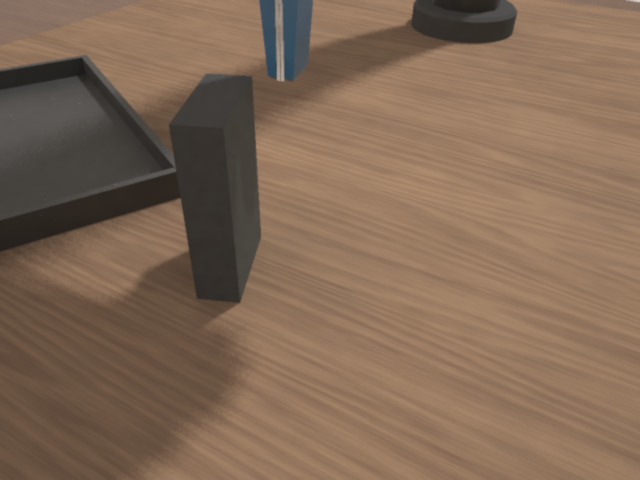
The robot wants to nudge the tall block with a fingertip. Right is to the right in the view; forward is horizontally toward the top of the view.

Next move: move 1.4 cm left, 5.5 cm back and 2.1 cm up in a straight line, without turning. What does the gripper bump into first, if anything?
Nothing
